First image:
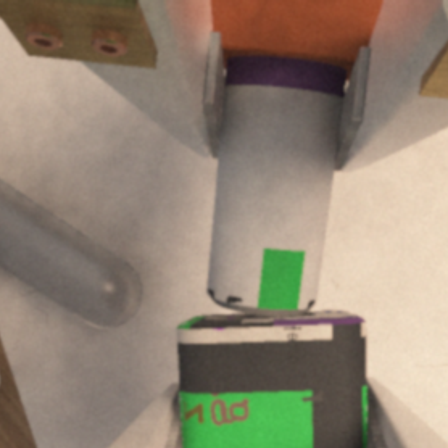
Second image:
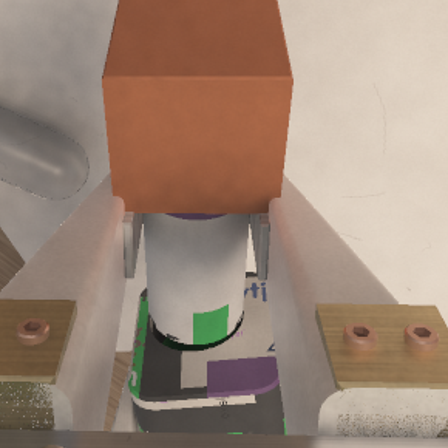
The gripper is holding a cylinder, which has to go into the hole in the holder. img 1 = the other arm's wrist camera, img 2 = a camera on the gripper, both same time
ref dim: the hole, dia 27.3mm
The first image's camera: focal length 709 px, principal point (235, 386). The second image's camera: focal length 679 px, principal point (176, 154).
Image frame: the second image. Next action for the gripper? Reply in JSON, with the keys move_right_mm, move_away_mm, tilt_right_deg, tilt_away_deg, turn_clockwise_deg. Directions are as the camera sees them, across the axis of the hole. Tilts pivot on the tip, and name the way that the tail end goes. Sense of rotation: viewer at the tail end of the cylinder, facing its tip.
{"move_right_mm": -0.1, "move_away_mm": 0.0, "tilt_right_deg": -7, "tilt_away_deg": 10, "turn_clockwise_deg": 0}
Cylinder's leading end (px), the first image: (260, 305)
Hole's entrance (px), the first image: (260, 316)
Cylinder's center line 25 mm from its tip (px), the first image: (272, 200)
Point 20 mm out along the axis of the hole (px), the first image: (257, 232)
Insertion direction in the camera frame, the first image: [0.04, 0.99, 0.15]
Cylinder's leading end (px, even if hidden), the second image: (195, 309)
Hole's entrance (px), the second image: (196, 316)
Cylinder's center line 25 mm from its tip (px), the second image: (196, 248)
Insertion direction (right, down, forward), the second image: [0.15, 0.86, 0.48]
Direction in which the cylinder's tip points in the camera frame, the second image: [0.01, 0.78, 0.62]
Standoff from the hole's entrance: 2.6 mm
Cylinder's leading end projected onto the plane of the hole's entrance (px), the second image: (196, 316)
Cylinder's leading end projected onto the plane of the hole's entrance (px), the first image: (260, 316)
